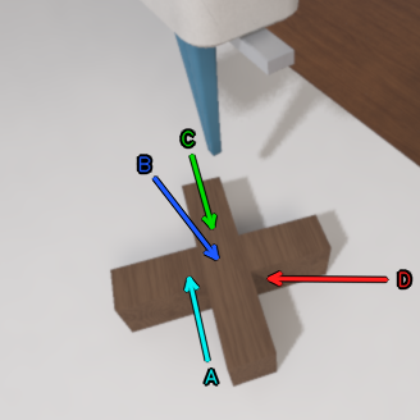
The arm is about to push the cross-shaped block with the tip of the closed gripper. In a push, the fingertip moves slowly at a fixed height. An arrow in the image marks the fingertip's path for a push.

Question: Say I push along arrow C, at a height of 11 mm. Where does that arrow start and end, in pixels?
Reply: From (192, 156) to (212, 226)

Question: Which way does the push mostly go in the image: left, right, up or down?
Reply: down

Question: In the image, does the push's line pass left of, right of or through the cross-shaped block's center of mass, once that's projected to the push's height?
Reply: Through it

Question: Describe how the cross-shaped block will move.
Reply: It slides along with almost no turn.
